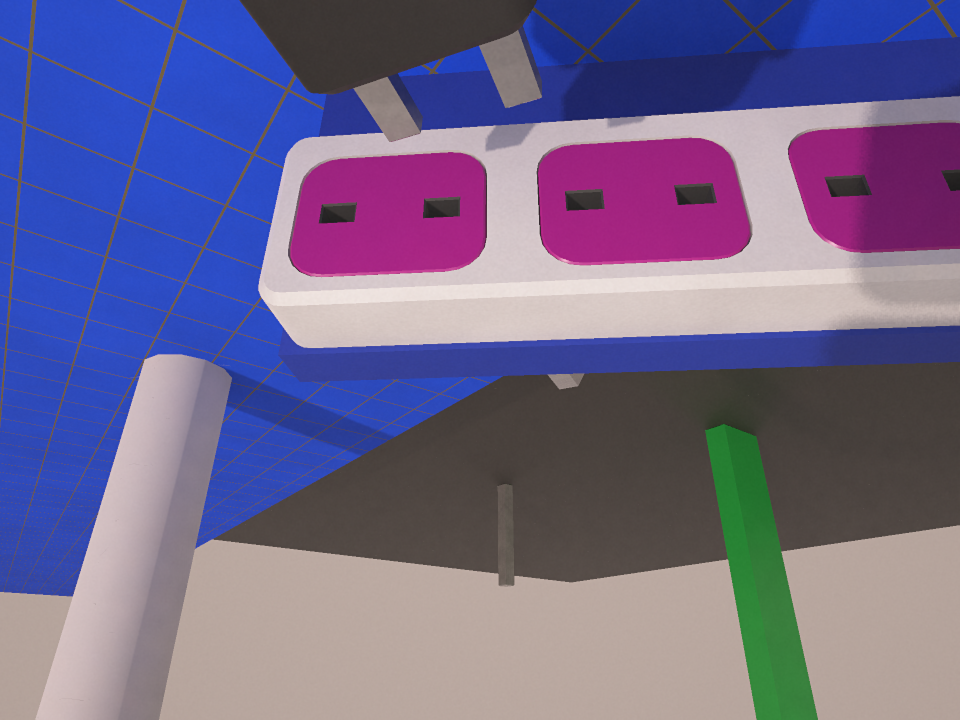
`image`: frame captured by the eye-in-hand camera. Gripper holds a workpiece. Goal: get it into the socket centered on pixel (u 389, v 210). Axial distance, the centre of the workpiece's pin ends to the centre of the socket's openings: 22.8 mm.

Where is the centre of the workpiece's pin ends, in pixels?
[463, 114]
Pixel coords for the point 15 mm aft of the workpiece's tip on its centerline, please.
[425, 38]
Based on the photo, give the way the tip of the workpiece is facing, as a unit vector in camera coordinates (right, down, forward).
[0.37, 0.44, 0.82]
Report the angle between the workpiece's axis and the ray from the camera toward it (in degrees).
54
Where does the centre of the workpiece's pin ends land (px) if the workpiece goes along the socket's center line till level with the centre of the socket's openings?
[475, 205]
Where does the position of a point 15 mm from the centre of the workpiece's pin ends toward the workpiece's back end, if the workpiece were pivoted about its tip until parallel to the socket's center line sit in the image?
[453, 33]
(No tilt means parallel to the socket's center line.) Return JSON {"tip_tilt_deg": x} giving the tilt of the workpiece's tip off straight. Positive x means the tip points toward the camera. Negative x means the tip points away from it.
{"tip_tilt_deg": 4}
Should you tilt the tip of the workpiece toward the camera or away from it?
away
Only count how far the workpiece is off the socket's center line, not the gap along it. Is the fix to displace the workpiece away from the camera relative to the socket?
Yes
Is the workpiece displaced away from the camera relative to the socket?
No
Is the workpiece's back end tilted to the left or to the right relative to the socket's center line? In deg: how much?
16° left
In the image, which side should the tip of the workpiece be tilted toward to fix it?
Left
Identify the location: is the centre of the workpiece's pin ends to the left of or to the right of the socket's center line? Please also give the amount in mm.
17.7 mm right
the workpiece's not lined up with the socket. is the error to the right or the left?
to the right
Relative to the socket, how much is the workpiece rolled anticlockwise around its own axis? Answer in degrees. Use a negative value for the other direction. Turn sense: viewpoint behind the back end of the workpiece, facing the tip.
-2
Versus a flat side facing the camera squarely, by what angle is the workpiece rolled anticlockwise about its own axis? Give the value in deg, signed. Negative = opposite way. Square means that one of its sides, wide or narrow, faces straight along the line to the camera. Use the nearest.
-21
